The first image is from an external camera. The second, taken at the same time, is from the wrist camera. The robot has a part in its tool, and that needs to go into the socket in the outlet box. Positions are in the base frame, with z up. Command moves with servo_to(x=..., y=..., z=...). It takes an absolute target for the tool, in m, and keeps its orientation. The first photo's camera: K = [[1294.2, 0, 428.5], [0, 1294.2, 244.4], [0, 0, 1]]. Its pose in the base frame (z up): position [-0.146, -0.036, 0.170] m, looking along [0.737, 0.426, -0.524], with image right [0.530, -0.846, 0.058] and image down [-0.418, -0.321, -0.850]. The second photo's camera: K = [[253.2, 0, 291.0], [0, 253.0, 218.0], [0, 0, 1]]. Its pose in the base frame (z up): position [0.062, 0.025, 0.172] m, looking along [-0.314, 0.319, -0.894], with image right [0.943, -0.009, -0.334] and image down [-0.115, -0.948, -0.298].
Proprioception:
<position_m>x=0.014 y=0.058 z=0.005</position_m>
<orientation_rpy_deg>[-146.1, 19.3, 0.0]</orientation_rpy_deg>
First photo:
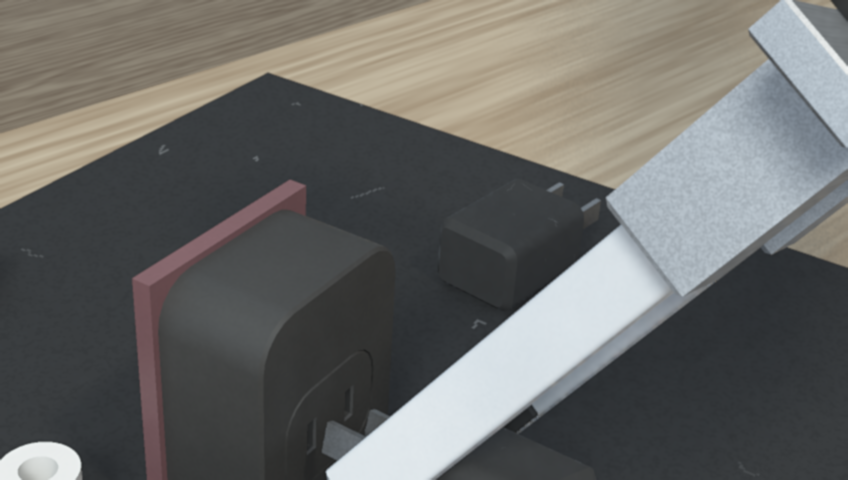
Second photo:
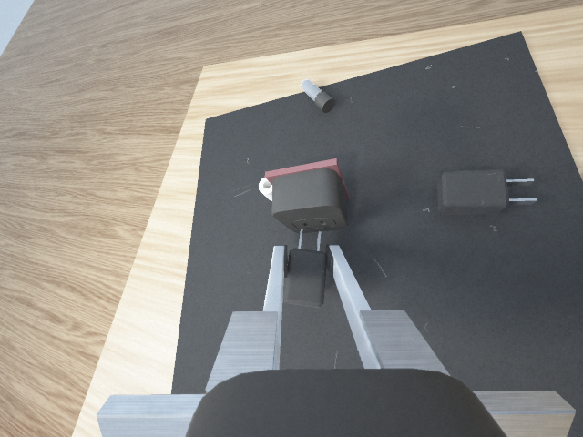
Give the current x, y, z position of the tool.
x=0.014 y=0.058 z=0.005
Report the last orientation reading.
[-146.1, 19.3, 0.0]
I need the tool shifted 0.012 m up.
servo_to(x=0.014, y=0.058, z=0.017)
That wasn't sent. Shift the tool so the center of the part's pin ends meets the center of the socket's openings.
servo_to(x=0.016, y=0.064, z=0.003)
